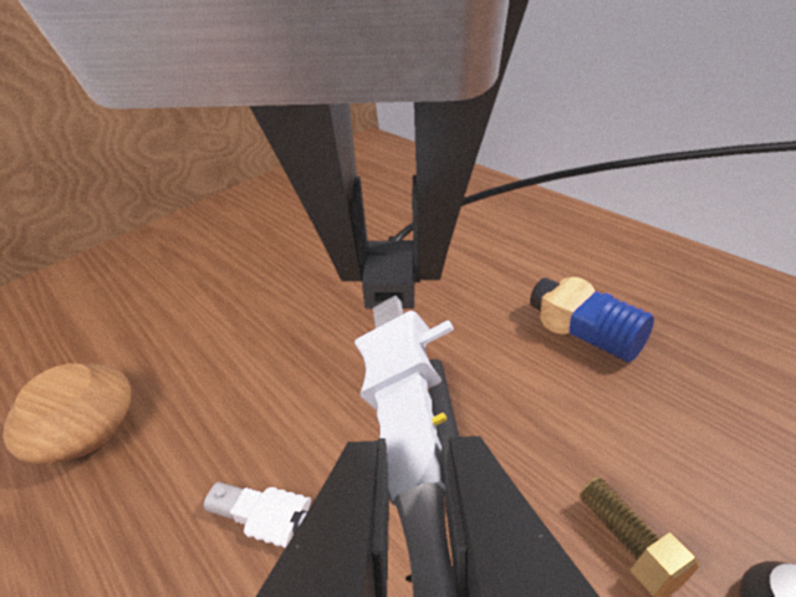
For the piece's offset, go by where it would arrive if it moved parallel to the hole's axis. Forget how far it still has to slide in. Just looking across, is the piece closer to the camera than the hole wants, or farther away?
closer
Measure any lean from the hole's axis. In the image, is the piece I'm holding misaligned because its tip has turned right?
No
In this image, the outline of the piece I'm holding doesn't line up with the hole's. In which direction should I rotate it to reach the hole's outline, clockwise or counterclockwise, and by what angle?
Clockwise, 28°.
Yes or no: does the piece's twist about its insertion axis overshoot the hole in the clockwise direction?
No
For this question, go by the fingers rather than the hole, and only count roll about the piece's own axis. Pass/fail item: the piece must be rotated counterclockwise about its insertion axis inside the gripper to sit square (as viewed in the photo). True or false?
False
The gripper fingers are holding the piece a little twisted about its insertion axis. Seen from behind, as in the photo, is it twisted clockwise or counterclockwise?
Counterclockwise
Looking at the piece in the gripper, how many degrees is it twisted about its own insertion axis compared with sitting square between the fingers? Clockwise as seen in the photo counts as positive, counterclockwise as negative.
-28°
